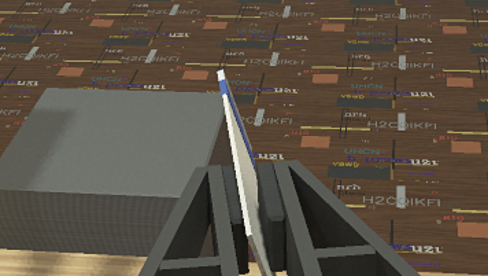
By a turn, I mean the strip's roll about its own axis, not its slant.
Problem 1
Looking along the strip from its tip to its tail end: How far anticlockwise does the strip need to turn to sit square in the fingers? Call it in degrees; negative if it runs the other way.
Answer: +16

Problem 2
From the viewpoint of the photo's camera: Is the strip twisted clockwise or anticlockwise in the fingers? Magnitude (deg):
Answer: 16° anticlockwise

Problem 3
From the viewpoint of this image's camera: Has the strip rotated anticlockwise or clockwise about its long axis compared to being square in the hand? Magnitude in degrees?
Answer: 16° anticlockwise

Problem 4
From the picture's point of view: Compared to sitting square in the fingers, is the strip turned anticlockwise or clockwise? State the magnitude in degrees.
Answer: 16° anticlockwise
